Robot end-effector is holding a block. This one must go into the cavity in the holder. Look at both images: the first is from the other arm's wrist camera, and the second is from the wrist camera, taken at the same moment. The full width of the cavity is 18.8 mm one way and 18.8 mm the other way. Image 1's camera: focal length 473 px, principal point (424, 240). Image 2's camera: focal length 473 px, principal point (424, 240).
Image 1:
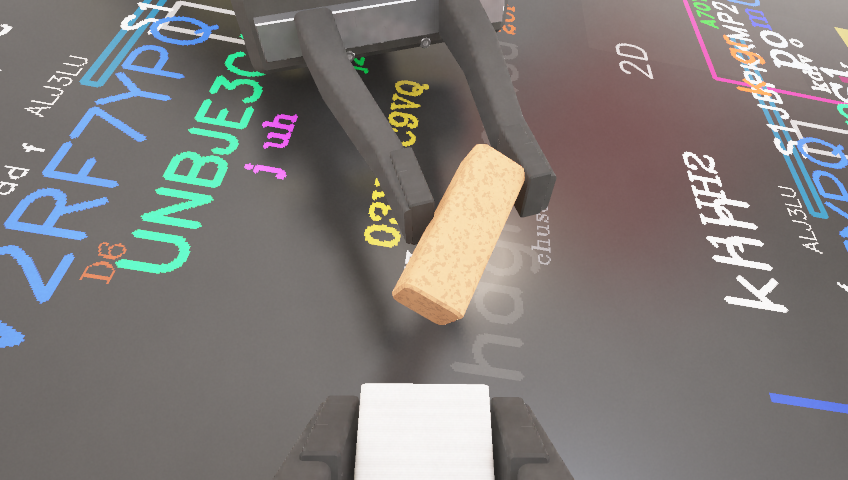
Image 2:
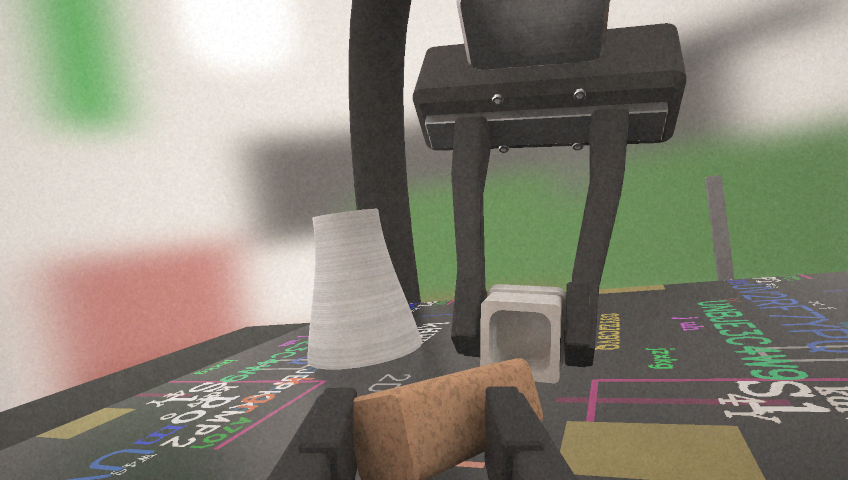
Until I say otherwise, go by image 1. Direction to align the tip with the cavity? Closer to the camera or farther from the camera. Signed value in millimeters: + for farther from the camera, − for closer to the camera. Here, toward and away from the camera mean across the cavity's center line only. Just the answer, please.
-7.5

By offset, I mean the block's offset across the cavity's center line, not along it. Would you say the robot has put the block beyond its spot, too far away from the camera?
Yes

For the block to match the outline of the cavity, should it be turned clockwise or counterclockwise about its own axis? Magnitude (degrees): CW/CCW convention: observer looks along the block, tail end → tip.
clockwise, 21°

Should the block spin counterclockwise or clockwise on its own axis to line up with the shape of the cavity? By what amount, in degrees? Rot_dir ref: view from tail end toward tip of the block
clockwise, 21°

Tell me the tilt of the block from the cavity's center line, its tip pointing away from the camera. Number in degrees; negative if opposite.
+6

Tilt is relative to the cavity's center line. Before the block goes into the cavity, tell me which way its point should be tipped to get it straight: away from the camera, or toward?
Toward

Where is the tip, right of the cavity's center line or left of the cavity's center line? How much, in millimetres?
left, 0.2 mm

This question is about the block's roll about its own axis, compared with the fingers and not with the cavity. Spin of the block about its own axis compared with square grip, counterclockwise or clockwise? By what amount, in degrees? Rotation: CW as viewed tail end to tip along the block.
counterclockwise, 16°

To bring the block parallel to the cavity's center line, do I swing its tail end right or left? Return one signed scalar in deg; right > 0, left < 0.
-25

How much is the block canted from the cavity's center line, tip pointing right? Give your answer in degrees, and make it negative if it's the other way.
-25
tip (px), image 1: (424, 307)
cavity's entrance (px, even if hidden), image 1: (424, 400)
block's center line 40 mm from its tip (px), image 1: (484, 185)
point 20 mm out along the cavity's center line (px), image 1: (425, 311)
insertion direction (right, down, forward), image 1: [-0.01, 0.84, -0.54]
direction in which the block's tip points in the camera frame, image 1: [-0.43, 0.81, -0.40]
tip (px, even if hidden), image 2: (510, 394)
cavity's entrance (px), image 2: (519, 341)
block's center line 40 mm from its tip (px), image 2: (403, 431)
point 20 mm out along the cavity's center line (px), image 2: (511, 360)
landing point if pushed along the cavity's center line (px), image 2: (519, 365)
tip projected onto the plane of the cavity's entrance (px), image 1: (423, 408)

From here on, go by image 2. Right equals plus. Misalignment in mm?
2.5 mm

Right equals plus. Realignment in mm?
-2.5 mm
